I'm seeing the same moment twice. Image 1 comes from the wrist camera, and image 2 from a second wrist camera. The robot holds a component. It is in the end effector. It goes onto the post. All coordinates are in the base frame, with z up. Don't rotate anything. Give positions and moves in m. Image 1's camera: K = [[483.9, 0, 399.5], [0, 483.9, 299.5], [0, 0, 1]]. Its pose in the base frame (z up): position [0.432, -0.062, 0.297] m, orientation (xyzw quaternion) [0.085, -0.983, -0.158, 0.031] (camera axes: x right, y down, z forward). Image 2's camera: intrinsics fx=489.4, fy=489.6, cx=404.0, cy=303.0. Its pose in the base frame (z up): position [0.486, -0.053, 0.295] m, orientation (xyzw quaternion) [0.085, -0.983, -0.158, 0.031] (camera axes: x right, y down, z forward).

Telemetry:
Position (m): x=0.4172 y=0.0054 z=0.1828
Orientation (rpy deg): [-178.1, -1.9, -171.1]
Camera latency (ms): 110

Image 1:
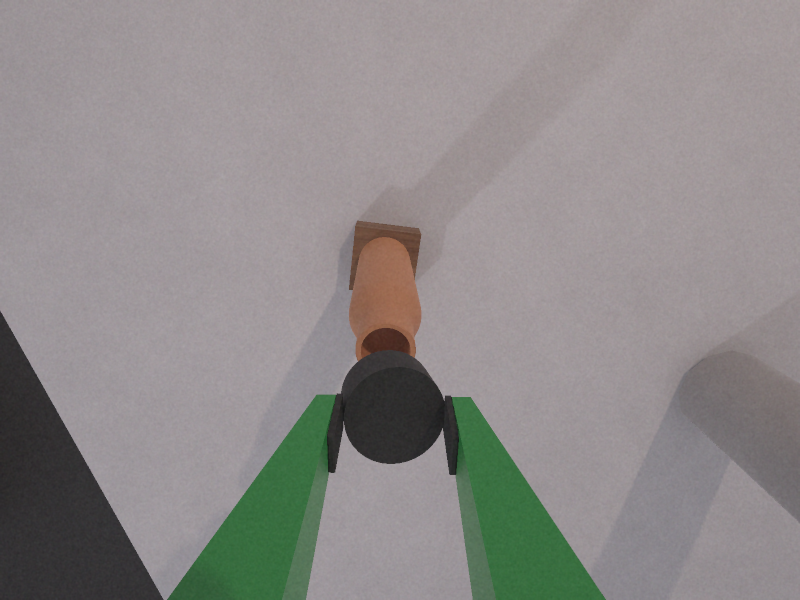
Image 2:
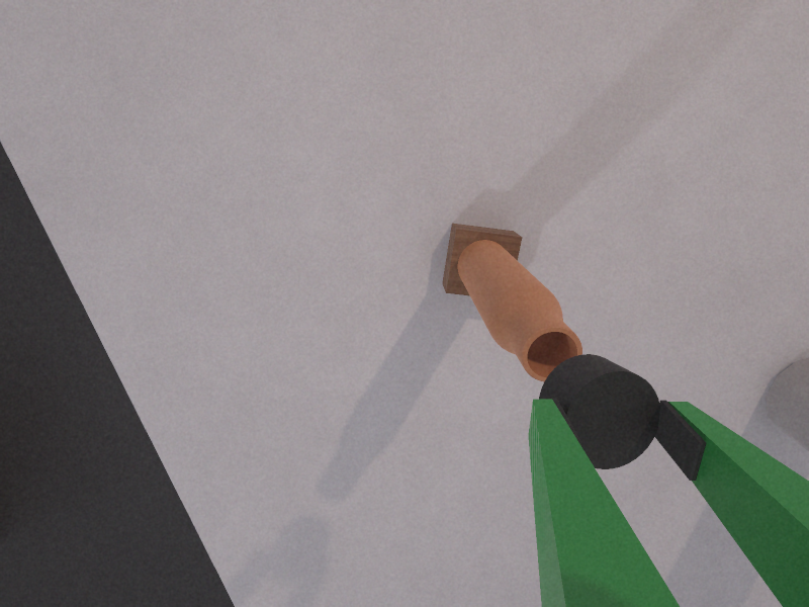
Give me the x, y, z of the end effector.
x=0.4172 y=0.0054 z=0.1828
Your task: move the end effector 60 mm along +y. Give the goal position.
x=0.4172 y=0.0654 z=0.1828
